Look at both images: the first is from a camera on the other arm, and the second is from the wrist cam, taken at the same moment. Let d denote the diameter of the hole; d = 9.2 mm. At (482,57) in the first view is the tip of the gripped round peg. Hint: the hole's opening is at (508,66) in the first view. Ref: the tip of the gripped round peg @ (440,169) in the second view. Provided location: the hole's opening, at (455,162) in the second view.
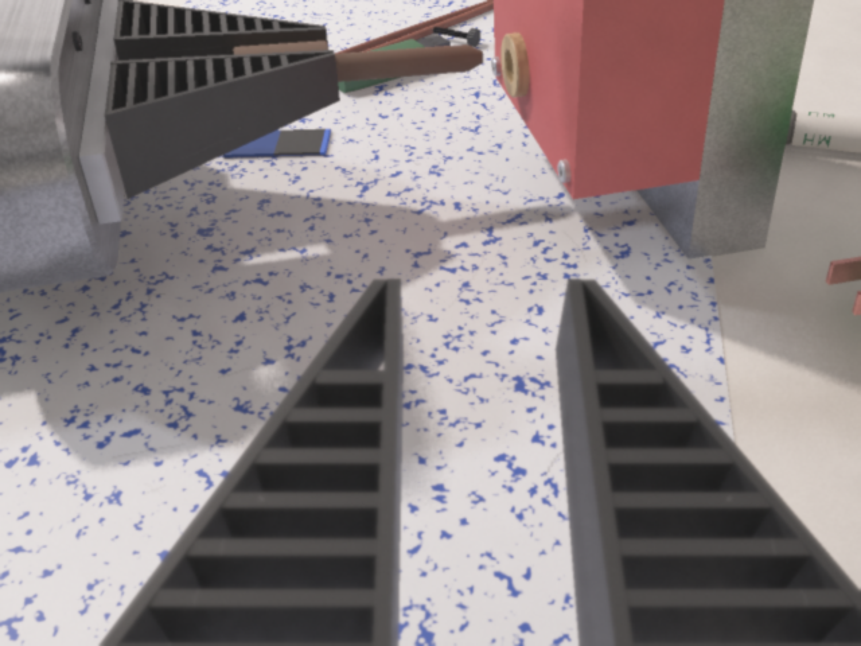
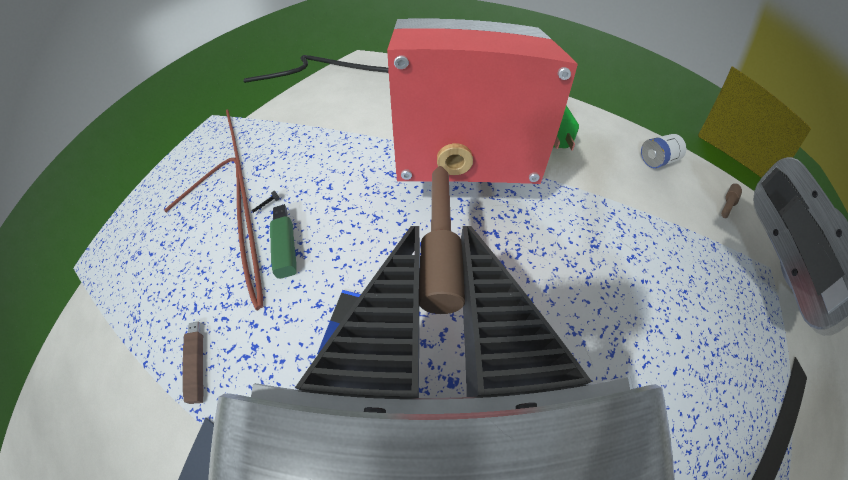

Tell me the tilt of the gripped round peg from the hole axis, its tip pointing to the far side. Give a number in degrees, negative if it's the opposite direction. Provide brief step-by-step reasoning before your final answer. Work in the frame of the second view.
Tip at (440,169)
50 mm back along its center line: (441,252)
If it were straight, that would be at (444,256)
The difference has a component of 3.8 px to the near side
At about 1.52 px/mm, that's 3.8 / 1.52 = 2.5 mm
Its tail end leans asin(2.5 / 50) = 3° that way, so its tip points to the far side
Final answer: +3

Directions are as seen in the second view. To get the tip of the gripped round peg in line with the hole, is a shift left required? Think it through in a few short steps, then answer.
Tip at (440,169), hole at (455,162)
Gap along the axis ≈ 5.9 mm
Pushed straight in, it lands at (439,161)
Its miss has a component of 15.4 px left
Scale that way ≈ 2.03 px/mm
Offset = 15.4 / 2.03 = 7.6 mm
Final answer: no

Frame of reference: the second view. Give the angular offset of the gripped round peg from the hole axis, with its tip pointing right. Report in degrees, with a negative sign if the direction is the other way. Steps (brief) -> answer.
Tip at (440,169)
50 mm back along its center line: (441,252)
If it were straight, that would be at (444,256)
The difference has a component of 2.9 px left
At about 2.7 px/mm, that's 2.9 / 2.7 = 1.1 mm
Its tail end leans asin(1.1 / 50) = 1° that way, so its tip points right
Final answer: +1

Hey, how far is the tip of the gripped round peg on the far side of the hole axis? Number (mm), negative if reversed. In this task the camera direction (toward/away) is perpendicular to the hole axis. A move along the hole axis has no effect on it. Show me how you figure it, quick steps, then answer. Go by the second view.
The second view: tip at (440,169), hole at (455,162)
The first view: tip at (482,57), hole at (508,66)
Let g be the gap along the axis, d the offset away from the second view's camera, and s the offset to the right in the second view
s ≈ -7.5 mm
In the second view it looks 2.5 mm out along the axis: 0.63 g + 0.77 d + 0.03 s = 2.5
In the first view it looks 7.4 mm out along the axis: 0.97 g + 0.08 d - 0.23 s = 7.4
Solving: g = 6.0 mm, d = -1.3 mm
Final answer: -1.3
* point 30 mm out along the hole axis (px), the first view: (407,79)
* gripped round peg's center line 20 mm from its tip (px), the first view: (415,62)
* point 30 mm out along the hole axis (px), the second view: (460,206)
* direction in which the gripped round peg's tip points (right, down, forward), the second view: [0.03, -0.77, 0.64]
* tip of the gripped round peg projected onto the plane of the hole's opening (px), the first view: (501,54)

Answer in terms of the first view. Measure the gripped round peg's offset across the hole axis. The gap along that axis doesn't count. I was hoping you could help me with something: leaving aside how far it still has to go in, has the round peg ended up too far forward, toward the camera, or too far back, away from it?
back

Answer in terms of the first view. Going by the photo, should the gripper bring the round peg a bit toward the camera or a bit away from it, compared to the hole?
A bit toward the camera, 6.8 mm.

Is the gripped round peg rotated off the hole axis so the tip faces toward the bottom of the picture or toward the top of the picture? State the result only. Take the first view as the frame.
down
